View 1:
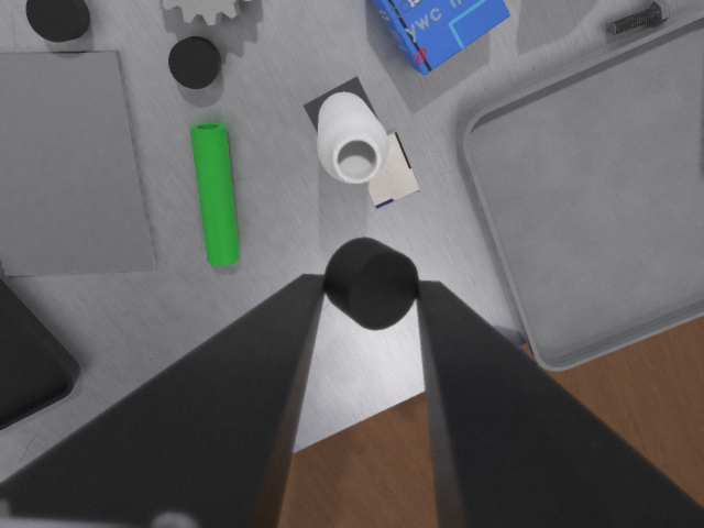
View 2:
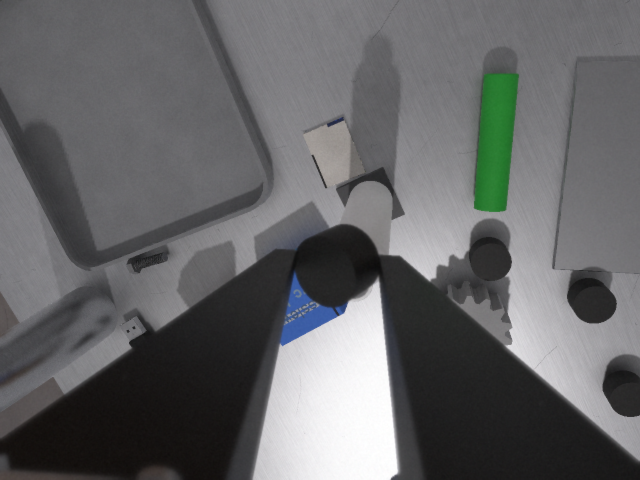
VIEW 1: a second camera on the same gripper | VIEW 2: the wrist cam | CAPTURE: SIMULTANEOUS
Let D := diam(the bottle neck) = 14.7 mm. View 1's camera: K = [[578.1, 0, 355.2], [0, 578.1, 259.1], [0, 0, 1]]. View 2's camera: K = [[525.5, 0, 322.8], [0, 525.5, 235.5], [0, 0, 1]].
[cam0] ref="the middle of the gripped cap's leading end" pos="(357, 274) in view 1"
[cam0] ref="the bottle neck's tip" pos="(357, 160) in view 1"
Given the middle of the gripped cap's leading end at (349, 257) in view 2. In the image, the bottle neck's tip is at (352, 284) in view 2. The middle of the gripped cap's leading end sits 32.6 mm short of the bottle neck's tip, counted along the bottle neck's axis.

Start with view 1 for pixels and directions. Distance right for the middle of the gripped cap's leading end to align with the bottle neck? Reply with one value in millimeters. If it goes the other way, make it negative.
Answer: 1.7
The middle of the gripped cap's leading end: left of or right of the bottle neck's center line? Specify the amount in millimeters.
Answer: left, 1.7 mm
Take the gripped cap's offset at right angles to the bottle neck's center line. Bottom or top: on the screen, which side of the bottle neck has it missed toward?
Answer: bottom
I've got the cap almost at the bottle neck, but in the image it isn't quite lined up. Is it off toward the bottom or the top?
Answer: bottom
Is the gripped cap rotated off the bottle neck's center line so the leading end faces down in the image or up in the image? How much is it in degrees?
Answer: up, 1 degree
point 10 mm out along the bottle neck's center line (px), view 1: (359, 166)
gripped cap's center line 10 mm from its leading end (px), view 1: (378, 287)
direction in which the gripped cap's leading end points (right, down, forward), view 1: [-0.51, -0.31, 0.80]
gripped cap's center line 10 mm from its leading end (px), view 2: (330, 268)
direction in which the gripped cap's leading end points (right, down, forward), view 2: [0.58, -0.27, 0.76]
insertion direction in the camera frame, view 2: [0.15, -0.34, 0.93]
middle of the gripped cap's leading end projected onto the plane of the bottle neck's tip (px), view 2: (359, 221)
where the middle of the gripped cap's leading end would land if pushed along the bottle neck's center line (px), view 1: (351, 236)
